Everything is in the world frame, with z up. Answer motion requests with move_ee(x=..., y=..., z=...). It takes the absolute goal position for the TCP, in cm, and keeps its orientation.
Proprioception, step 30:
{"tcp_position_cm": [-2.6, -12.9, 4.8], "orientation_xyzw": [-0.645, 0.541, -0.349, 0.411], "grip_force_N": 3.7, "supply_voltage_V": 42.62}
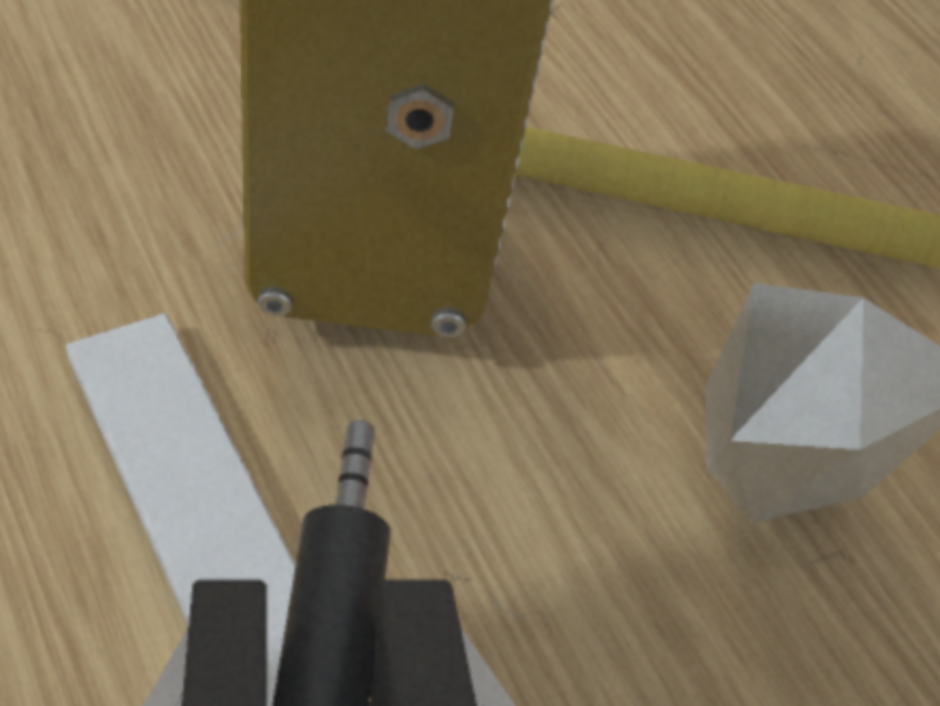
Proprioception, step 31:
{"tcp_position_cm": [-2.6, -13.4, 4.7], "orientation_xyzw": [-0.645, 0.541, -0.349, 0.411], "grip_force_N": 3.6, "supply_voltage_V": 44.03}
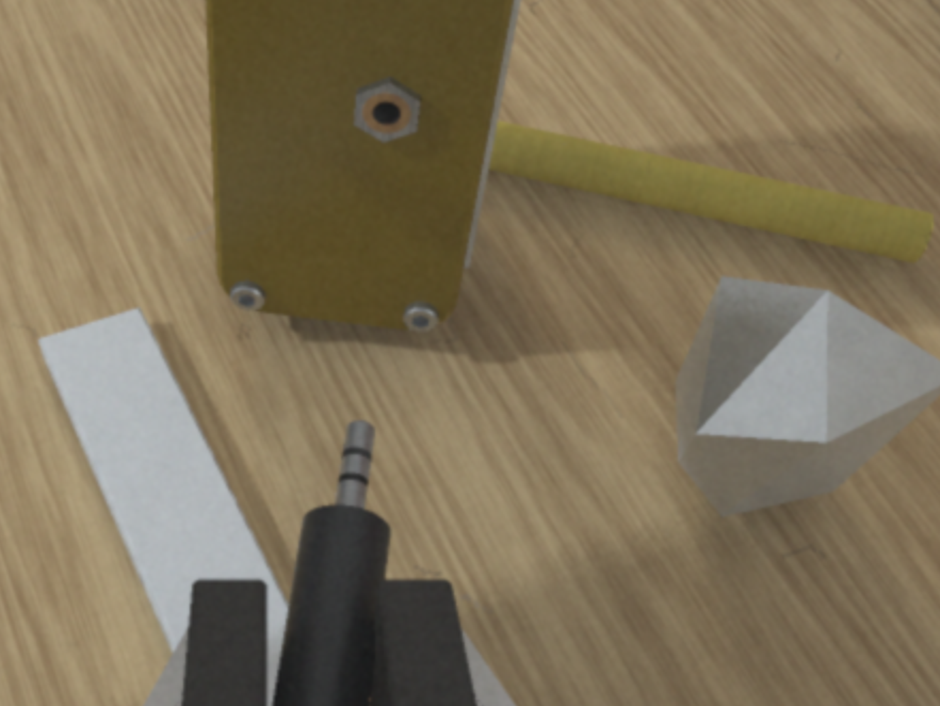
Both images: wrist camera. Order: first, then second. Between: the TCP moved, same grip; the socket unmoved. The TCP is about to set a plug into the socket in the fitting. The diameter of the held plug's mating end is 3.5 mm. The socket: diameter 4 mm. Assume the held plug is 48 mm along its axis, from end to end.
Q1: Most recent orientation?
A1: [-0.645, 0.541, -0.349, 0.411]

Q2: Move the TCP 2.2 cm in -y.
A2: move_ee(x=-2.6, y=-15.6, z=4.7)
